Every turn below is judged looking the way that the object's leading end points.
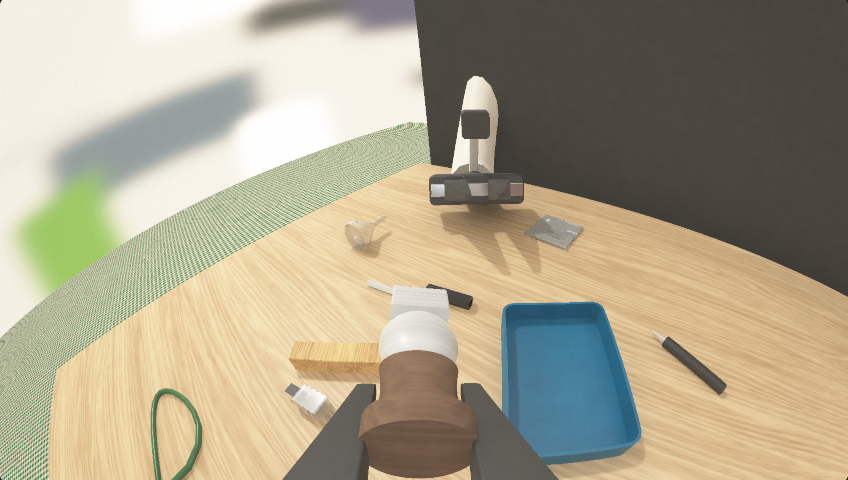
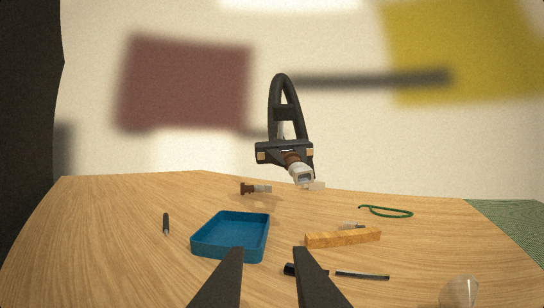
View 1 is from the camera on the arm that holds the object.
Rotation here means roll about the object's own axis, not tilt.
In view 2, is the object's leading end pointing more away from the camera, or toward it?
Toward
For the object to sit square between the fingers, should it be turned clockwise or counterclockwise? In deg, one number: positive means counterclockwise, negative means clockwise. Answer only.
5.4
